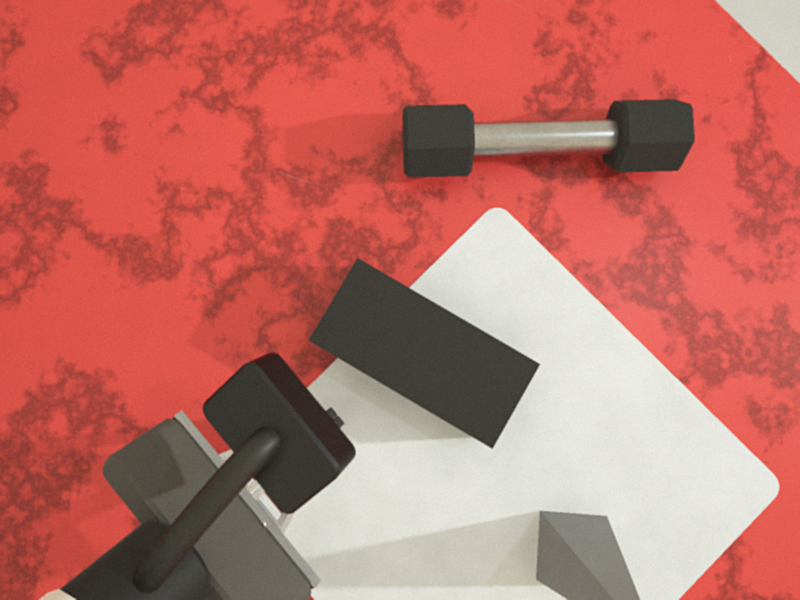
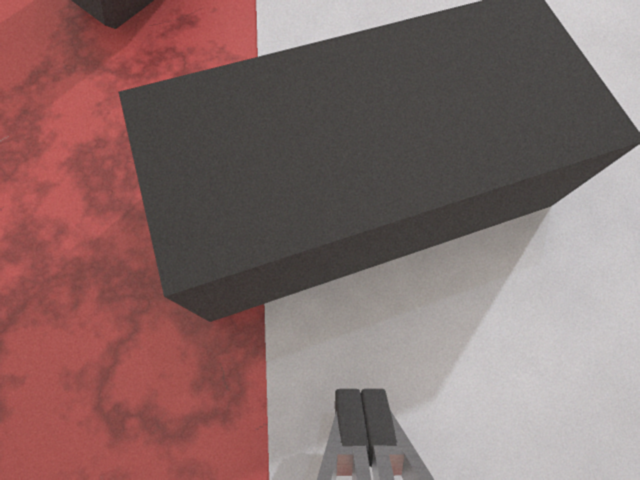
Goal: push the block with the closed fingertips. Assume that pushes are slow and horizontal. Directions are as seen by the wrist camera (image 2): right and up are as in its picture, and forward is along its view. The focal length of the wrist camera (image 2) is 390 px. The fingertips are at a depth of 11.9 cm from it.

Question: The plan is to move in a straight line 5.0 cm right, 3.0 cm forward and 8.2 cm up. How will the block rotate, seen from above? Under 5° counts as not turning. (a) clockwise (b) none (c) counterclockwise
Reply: c

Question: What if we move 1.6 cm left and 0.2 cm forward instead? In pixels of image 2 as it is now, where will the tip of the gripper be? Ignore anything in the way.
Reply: (306, 395)

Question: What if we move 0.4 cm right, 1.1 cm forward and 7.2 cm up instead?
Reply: (367, 168)

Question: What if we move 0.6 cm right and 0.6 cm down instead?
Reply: (380, 417)

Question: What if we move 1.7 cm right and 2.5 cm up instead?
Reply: (415, 315)
